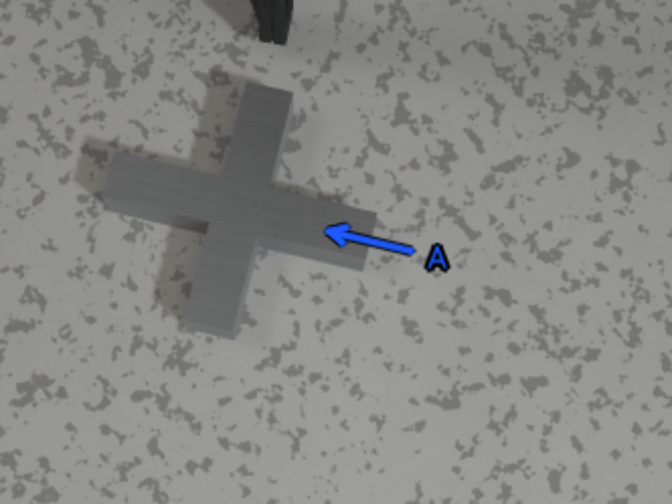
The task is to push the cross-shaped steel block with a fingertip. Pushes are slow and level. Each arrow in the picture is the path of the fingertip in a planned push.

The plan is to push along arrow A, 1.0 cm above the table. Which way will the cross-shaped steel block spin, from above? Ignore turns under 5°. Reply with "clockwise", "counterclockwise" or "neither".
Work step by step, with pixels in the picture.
The push goes from (411, 250) to (328, 231).
In the picture, it goes mostly left.
The center of mass is at (240, 212).
The push's line passes through the center of mass.
Pushing left, through the center of mass, slides it with almost no turn.
Answer: neither
